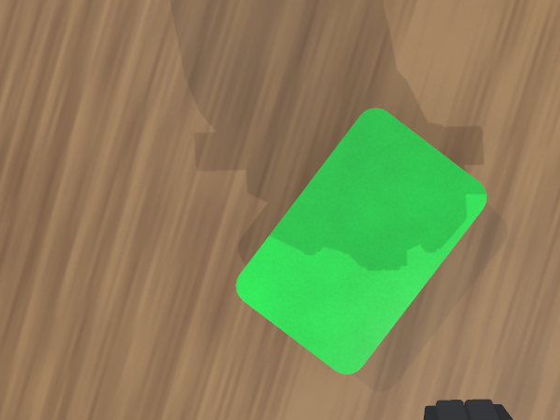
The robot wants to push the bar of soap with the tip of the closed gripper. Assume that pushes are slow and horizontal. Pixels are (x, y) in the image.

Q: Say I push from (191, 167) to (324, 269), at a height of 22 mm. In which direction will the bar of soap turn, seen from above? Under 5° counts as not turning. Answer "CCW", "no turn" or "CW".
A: CCW
